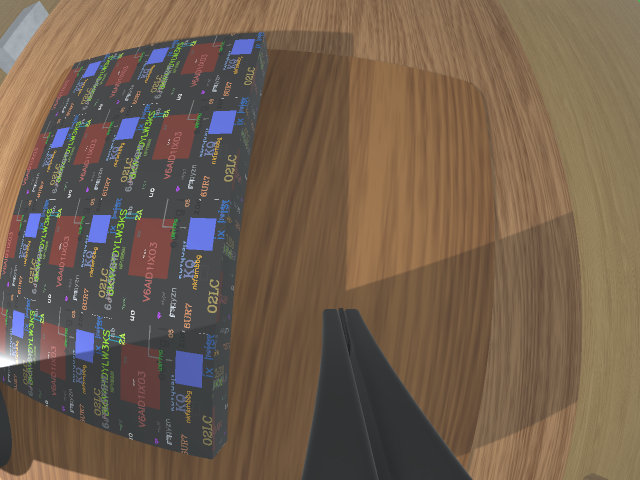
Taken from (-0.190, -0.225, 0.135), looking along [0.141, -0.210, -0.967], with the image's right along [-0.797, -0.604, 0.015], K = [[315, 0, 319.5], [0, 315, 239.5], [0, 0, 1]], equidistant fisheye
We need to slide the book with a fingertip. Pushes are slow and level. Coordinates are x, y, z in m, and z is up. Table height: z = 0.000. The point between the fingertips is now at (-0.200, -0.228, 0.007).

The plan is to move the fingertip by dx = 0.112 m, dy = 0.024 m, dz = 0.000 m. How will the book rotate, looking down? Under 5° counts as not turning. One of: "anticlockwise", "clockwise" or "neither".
neither

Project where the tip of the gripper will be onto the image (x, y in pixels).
(125, 214)

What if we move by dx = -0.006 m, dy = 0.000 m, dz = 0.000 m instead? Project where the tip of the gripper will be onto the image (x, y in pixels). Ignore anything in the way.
(351, 337)

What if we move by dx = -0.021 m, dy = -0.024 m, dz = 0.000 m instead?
(413, 310)

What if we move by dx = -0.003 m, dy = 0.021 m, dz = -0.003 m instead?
(313, 372)
